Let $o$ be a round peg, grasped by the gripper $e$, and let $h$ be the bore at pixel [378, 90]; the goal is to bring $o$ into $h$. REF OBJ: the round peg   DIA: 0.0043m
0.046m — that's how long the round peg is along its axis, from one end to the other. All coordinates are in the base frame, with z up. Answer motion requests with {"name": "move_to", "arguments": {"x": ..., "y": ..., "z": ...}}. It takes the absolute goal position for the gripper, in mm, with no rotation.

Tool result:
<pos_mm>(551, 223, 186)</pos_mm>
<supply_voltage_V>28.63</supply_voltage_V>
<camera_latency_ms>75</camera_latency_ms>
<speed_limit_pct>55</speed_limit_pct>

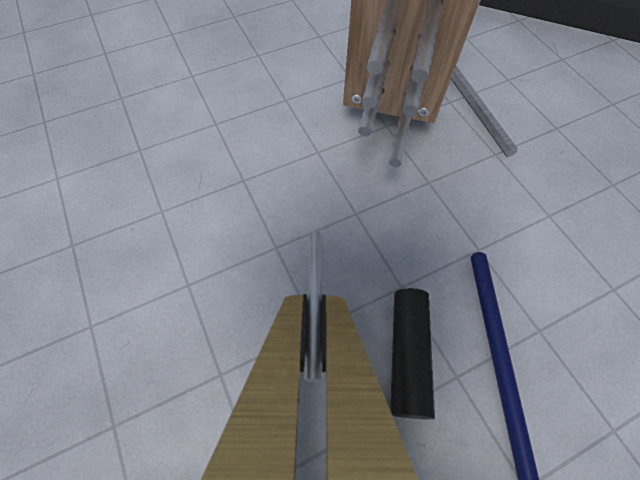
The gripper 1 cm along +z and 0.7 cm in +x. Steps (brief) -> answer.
Now at (551, 223, 186)
Move by (7, 0, 10)
x: 551 + 7 = 558
y: 223 + 0 = 223
z: 186 + 10 = 196
Answer: {"name": "move_to", "arguments": {"x": 558, "y": 223, "z": 196}}
